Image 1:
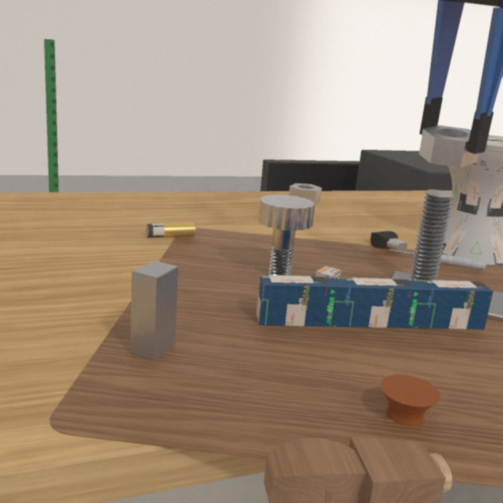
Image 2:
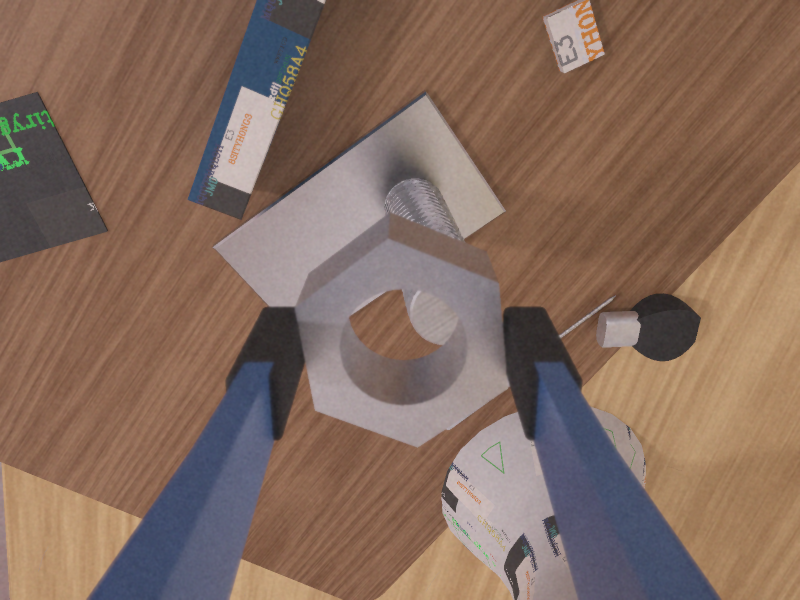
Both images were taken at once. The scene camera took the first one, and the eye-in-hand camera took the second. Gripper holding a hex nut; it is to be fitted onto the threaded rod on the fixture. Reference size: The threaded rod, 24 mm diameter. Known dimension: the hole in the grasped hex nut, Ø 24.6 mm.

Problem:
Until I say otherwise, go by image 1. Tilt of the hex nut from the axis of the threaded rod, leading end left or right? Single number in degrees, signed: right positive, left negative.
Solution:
-1
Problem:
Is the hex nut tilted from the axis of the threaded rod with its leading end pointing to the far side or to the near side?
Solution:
Far side
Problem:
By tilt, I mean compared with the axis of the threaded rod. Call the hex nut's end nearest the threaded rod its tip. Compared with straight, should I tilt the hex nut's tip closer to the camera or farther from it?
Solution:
Closer to the camera.
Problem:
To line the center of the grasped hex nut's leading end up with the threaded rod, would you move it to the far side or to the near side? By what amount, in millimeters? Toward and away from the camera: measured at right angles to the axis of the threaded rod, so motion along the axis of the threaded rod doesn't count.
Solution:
Far side, 26 mm
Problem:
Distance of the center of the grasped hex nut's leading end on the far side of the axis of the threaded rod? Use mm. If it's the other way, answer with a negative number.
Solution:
-26
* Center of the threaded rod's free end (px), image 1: (439, 192)
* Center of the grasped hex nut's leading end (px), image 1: (447, 158)
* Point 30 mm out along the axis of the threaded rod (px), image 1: (446, 157)
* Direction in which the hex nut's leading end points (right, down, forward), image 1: [-0.04, 0.88, 0.47]
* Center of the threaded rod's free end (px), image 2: (451, 311)
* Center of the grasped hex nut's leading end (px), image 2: (403, 309)
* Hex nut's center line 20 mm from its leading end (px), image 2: (403, 348)
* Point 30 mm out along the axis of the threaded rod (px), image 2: (472, 371)
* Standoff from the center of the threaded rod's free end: 33 mm
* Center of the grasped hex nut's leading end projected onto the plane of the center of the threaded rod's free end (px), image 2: (389, 249)
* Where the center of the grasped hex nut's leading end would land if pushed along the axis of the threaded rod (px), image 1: (439, 198)
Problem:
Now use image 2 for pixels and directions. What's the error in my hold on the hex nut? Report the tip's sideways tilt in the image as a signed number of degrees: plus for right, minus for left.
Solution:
4°
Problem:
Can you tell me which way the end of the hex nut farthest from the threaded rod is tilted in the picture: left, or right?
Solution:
Left
